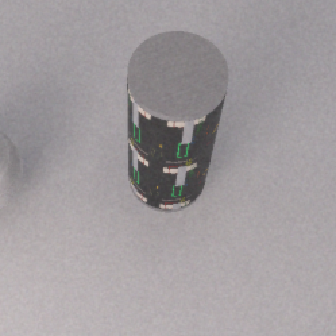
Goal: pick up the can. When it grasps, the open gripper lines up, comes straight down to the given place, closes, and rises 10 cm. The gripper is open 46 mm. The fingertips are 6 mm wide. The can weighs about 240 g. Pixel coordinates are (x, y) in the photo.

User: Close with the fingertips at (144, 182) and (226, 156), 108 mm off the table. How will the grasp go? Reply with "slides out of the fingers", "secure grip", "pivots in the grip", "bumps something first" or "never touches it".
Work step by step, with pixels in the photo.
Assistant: Way in: clear.
Between the pads: nothing. They close 13 mm to the side of it.
Answer: never touches it
